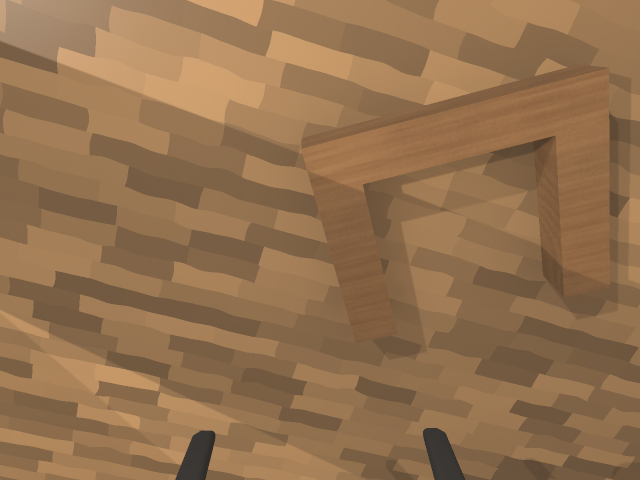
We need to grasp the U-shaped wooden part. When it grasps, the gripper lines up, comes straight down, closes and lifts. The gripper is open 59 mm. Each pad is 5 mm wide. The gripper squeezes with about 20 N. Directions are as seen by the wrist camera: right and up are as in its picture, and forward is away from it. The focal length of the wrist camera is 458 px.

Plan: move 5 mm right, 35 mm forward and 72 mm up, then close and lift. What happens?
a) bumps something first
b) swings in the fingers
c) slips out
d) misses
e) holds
e
